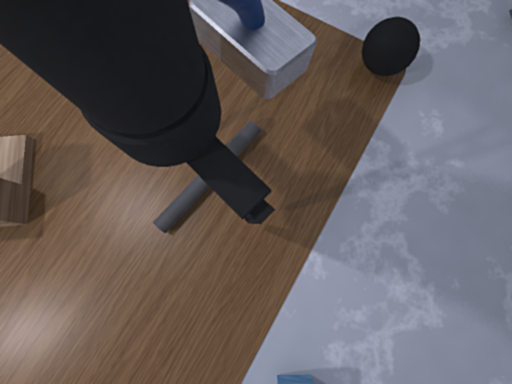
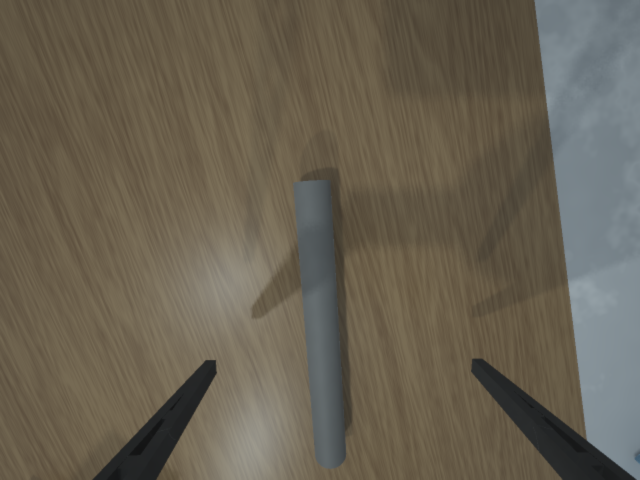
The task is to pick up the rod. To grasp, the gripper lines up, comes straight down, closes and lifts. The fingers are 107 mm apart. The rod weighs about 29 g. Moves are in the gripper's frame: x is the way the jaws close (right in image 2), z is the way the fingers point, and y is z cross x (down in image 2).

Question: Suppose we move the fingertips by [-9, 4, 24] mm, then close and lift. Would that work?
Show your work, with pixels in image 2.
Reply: Open fingertips: [217, 343] and [426, 342]
Their height above the table: 7 mm
Way in: clear.
The fingers overlap it by 10 mm from their tips.
Width at the pads: 17 mm
Once gripped, the pads press on it head-on.
Weight: about 29 g
Center of mass: [321, 329], 9 mm horizontally from the middle of where it's gripped
The pads can hold that.
Answer: Yes.

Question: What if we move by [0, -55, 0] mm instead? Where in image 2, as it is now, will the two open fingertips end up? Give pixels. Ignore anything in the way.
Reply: [206, 236] and [484, 235]
